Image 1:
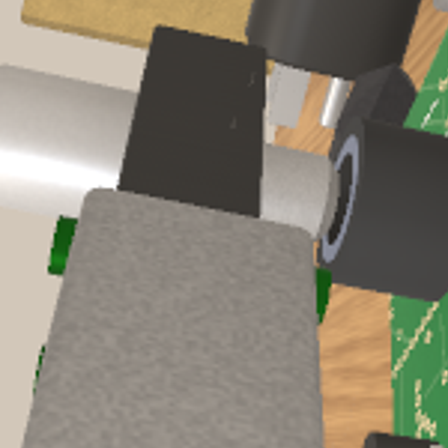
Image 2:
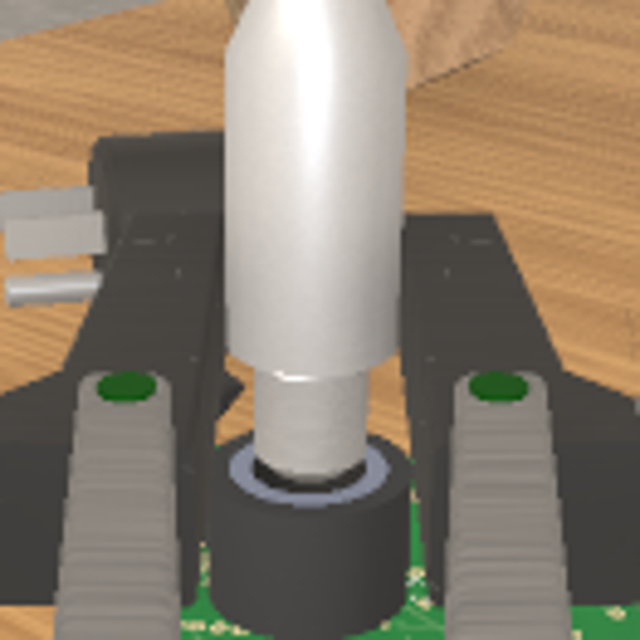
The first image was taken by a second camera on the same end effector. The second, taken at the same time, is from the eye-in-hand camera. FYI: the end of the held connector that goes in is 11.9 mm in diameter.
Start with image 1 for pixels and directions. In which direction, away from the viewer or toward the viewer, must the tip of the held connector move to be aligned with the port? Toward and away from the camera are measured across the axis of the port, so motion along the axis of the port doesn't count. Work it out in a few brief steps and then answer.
Image 1: tip at (330, 203), port at (339, 198)
Image 2: tip at (309, 462), port at (308, 467)
Let g be the gap along the axis, d the offset away from image 1's camera, and s the offset downward in image 1
s ≈ 0.9 mm
In image 1 it looks 1.1 mm out along the axis: 0.98 g + 0.2 d = 1.1
In image 2 it looks 0.1 mm across the axis (right is positive): -0.63 d - 0.78 s = 0.1
Solving: g = 1.4 mm, d = -1.3 mm
=> away
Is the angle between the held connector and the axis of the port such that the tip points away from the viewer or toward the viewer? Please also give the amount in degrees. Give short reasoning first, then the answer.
If it were straight, the held connector would be seen about 79° from end-on
It's seen about 78° from end-on
Its back end leans 79 - 78 = 1° toward the viewer, so its tip points away from the viewer
=> 1° away
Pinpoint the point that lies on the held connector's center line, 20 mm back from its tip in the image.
(178, 172)
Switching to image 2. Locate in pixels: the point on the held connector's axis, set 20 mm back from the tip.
(312, 286)
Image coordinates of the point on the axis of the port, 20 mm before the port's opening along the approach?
(310, 293)
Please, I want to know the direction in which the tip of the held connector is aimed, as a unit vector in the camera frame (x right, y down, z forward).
[-0.02, 0.94, 0.33]
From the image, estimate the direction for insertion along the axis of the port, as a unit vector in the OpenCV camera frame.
[-0.01, 0.95, 0.32]
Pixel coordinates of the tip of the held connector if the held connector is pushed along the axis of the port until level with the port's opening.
(309, 474)
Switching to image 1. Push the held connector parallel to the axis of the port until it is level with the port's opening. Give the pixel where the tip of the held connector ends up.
(340, 205)
